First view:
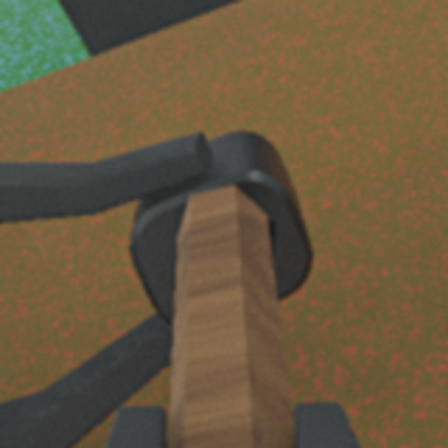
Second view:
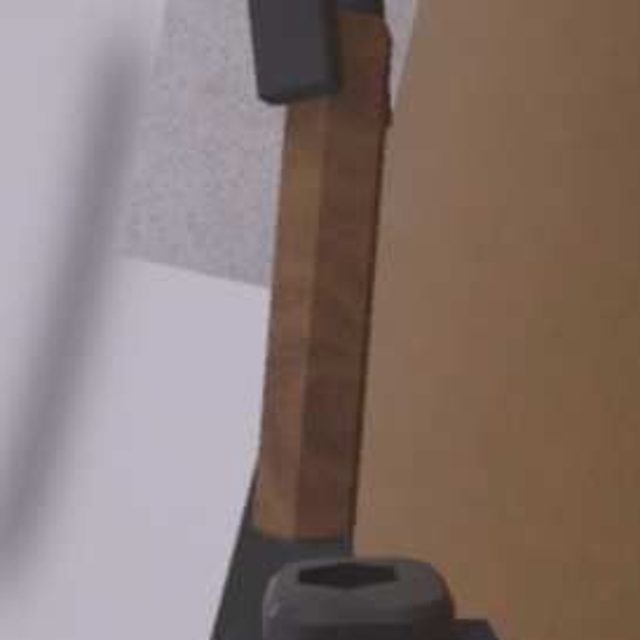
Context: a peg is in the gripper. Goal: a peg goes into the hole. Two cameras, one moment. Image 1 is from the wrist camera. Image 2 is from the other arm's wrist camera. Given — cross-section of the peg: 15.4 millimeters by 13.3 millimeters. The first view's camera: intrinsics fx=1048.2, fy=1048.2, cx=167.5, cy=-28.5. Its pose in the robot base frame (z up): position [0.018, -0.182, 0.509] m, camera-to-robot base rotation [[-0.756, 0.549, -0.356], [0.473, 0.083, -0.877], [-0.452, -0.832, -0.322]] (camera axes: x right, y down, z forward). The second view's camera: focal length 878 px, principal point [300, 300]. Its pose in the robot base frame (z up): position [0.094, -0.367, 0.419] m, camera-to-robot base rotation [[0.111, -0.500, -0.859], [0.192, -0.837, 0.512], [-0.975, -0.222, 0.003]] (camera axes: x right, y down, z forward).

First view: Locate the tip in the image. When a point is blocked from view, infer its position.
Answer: [222, 222]
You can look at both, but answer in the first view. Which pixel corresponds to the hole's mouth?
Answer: [234, 241]
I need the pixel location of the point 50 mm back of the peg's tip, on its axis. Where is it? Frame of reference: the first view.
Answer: [229, 406]
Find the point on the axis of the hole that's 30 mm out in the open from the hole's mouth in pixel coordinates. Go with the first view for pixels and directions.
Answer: [240, 312]
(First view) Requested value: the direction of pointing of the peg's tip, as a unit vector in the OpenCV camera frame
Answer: [0.03, -0.22, 0.97]
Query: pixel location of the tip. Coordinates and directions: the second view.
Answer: [304, 533]
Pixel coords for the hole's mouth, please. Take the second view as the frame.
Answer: [347, 574]
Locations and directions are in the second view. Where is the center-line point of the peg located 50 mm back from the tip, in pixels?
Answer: [332, 181]
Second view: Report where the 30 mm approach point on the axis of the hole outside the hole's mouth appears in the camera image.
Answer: [338, 360]
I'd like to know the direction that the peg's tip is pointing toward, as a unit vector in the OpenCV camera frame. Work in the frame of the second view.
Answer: [-0.08, 1.00, -0.02]
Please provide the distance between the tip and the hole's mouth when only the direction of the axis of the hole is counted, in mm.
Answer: 5.9 mm
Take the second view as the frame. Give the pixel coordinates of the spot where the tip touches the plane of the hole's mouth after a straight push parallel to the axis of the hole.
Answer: [305, 575]
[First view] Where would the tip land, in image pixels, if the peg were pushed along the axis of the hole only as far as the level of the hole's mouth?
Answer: [221, 211]
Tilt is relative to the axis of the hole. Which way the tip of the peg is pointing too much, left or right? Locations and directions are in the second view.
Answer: It points too much to the left.
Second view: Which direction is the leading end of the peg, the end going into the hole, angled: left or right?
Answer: left
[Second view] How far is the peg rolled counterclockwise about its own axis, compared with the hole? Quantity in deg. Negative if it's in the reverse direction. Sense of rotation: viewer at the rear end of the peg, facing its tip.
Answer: -9.4
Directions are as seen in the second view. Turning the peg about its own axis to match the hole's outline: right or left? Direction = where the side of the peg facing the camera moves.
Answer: Right
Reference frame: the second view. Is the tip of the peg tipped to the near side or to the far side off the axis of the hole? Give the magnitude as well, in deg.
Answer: Far side, 3.1°
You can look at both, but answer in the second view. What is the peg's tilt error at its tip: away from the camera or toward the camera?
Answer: The tip is off by 3.1° away from the camera.
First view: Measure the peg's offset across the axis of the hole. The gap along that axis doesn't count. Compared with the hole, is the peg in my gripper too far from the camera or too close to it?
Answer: It's too close to the camera.
